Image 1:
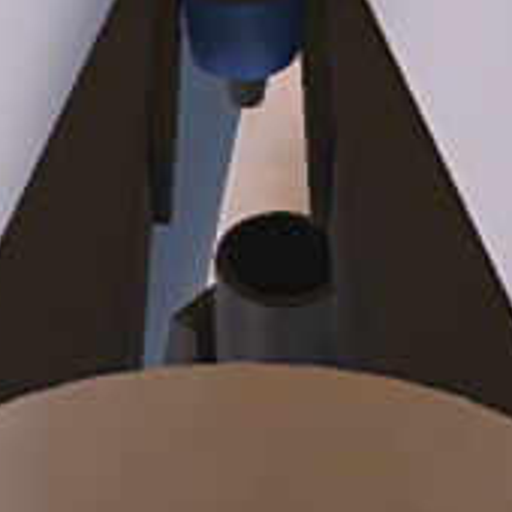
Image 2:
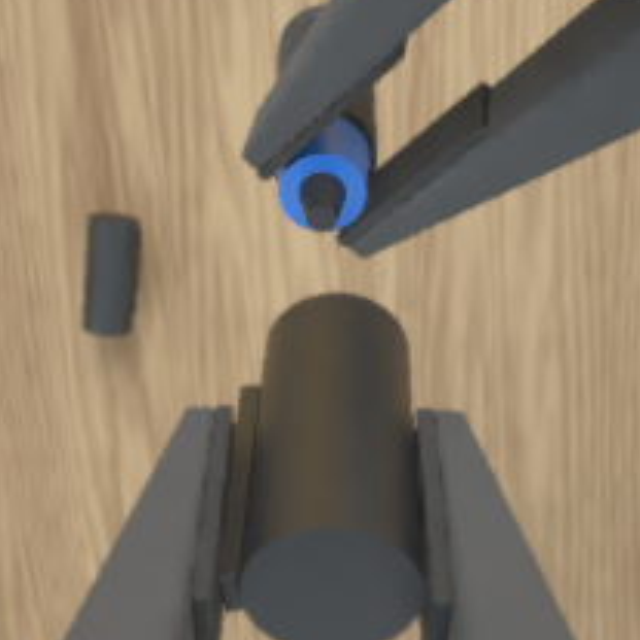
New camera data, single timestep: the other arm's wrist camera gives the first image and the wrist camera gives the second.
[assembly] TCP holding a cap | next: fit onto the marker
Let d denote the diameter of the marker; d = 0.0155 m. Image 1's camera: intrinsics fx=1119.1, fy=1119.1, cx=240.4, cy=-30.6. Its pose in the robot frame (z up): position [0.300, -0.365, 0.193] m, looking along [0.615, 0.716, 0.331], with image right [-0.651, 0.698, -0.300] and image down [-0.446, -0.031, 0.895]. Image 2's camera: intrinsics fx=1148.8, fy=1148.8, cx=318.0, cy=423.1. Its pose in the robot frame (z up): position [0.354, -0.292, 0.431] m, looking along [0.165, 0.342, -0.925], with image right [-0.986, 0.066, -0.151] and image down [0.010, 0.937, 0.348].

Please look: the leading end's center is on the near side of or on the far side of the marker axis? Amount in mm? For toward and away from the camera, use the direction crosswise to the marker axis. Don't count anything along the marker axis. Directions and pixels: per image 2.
Far side, 3.5 mm

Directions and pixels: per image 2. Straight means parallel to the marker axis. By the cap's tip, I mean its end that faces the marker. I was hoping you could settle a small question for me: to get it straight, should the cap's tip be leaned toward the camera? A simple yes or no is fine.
Yes

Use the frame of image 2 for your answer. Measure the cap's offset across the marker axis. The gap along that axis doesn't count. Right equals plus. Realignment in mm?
-2.5 mm

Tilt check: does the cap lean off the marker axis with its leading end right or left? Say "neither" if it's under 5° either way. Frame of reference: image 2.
neither

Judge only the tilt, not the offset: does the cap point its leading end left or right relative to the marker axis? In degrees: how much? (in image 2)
Right, 0.7°

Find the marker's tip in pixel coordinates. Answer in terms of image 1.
(246, 98)

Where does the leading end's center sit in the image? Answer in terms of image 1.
(282, 255)

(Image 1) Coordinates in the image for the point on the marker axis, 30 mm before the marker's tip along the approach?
(253, 266)

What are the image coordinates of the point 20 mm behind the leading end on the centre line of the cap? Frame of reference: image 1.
(280, 354)

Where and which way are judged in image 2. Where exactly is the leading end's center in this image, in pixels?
(337, 352)

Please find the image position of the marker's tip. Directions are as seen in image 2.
(321, 219)

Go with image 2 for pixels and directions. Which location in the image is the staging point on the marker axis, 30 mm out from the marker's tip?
(318, 336)

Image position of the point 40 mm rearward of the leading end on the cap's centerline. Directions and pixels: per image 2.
(332, 564)

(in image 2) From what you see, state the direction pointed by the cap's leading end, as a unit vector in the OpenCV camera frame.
[0.03, -0.63, 0.78]

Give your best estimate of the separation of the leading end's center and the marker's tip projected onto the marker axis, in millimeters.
28.9 mm

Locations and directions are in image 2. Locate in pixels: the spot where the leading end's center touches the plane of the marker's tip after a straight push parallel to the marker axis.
(337, 239)

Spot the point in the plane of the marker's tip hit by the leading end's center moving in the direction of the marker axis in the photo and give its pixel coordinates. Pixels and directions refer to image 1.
(278, 93)
